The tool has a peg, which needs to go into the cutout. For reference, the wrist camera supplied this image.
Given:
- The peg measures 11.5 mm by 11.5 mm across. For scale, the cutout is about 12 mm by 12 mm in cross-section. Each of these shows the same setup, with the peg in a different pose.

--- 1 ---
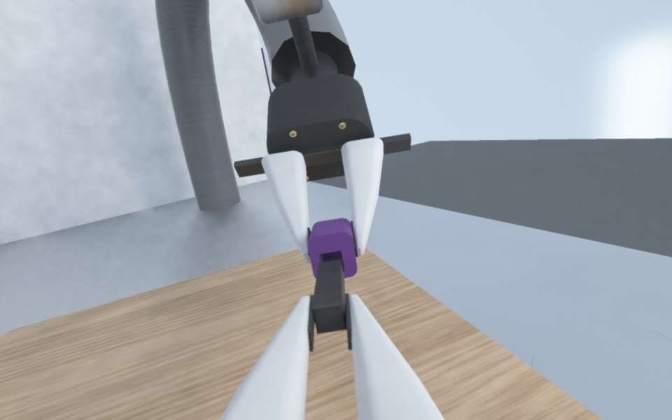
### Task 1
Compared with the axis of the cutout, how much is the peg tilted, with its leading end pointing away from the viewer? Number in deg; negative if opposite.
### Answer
0
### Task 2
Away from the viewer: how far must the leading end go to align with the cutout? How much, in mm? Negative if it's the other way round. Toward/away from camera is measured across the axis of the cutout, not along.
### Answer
0.2
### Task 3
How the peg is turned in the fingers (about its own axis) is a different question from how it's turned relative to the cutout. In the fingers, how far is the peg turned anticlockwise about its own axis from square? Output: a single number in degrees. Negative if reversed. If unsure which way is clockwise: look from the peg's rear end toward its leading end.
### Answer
7
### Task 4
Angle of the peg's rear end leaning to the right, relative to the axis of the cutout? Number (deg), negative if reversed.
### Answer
0
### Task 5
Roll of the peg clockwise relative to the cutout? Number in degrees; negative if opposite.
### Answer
0
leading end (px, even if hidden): (331, 270)
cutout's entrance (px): (332, 262)
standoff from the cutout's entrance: 11.7 mm

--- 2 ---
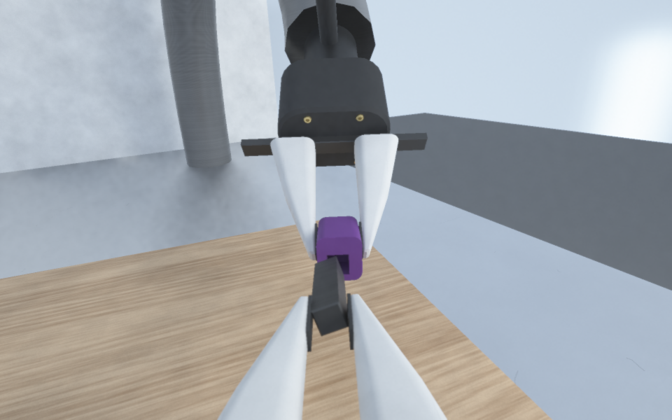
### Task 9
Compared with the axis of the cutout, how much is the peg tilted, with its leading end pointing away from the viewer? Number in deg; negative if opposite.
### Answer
5
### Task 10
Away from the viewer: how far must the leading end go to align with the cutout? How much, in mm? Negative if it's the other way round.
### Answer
3.1
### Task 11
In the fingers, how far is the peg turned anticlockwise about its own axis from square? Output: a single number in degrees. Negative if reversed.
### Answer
18
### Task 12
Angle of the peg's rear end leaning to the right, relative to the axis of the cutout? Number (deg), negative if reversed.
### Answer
0
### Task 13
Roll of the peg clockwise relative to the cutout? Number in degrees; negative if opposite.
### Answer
-18
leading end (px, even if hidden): (329, 269)
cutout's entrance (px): (338, 264)
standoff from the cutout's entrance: 10.3 mm

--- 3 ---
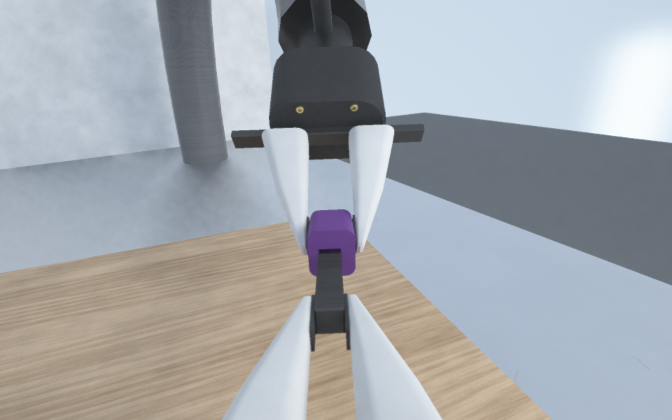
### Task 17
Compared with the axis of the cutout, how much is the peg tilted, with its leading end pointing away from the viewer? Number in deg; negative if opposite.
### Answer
0
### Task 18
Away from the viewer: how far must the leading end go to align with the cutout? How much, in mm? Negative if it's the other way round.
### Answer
0.0
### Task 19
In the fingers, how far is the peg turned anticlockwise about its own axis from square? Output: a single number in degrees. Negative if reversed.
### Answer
0
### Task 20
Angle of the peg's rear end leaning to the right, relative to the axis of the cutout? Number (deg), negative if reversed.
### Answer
0
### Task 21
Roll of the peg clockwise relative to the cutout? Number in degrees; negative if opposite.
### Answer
0
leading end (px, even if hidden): (330, 262)
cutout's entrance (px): (330, 259)
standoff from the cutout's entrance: 3.8 mm

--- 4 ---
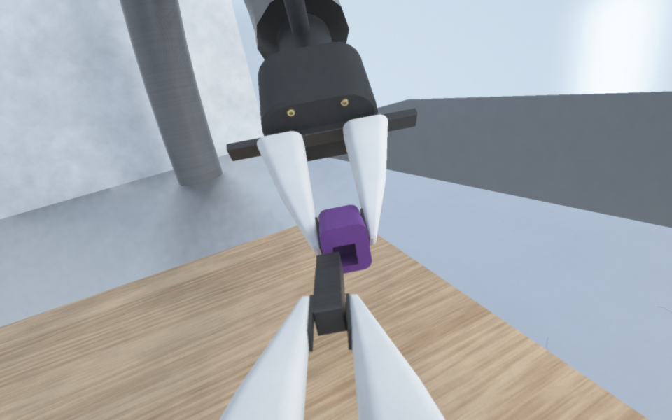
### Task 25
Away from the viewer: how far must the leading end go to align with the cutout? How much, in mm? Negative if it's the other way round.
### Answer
-0.8
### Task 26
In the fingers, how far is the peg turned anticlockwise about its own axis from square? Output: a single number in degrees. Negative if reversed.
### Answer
9
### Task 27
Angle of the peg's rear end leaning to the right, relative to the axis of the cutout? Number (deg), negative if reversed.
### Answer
-3
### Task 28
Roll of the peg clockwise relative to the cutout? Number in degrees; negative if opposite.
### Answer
-1
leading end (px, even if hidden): (330, 262)
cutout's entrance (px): (345, 255)
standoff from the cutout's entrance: 3.4 mm

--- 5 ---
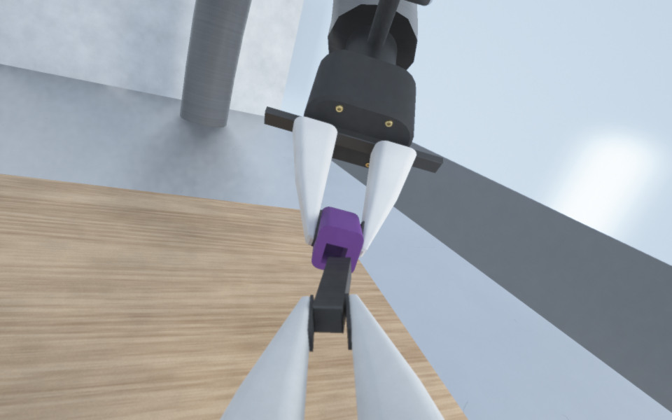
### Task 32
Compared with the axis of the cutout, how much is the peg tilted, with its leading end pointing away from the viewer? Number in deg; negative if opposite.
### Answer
4
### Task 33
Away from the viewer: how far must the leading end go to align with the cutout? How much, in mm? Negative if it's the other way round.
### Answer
-0.7
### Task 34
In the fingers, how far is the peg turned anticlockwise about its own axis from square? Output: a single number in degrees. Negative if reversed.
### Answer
0
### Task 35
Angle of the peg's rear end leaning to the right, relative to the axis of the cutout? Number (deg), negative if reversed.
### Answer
-7
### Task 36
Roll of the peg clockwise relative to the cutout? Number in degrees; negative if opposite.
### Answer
-18
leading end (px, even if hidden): (339, 267)
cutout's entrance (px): (334, 255)
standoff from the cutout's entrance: 11.9 mm

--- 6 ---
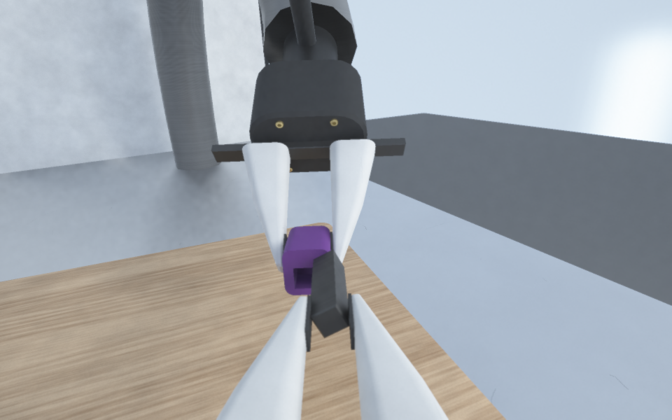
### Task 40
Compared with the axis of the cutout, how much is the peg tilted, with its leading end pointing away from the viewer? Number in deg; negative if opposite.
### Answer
0
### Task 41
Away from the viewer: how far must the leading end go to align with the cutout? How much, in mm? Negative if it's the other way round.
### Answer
10.0
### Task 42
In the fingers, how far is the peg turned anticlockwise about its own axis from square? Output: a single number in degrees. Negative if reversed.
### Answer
26
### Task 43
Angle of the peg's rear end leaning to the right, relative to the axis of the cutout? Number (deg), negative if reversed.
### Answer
1
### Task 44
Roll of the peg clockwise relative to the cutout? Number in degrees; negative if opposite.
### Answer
-26
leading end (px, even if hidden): (328, 262)
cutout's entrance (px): (305, 278)
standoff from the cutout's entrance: 0.3 mm

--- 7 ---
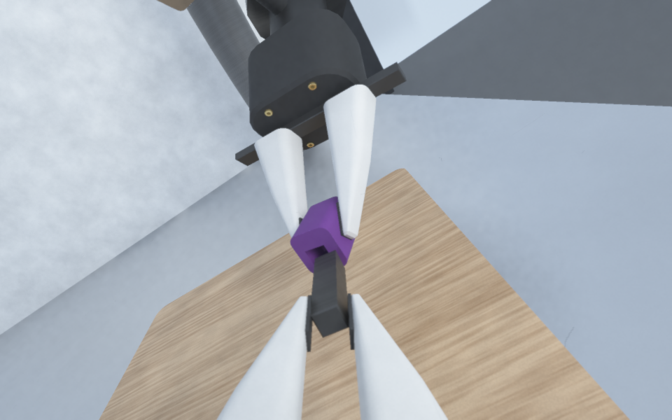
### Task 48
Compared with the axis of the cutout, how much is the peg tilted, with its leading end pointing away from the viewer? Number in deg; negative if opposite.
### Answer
17
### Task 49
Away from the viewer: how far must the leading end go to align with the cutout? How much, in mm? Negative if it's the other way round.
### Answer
3.1
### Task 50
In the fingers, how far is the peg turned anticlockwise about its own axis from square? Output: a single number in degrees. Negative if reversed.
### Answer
23
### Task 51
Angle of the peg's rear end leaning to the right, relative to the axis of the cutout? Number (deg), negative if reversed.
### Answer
9
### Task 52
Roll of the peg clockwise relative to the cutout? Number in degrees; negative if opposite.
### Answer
5
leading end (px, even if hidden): (330, 262)
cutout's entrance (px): (320, 257)
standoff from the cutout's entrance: 4.6 mm

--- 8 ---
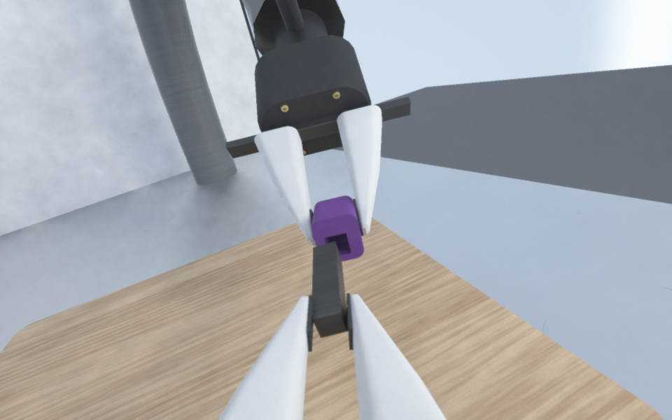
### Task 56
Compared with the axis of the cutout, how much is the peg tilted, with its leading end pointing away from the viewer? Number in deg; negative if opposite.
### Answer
-8
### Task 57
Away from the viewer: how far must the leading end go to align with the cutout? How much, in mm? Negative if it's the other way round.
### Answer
1.1
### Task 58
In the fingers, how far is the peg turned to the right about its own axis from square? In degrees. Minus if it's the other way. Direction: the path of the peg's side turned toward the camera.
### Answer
-14
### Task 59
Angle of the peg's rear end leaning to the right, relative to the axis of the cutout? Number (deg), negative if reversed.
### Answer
1
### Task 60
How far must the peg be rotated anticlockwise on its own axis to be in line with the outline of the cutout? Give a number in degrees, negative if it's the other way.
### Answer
-3
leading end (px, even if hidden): (327, 252)
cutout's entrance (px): (337, 245)
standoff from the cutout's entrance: 10.7 mm
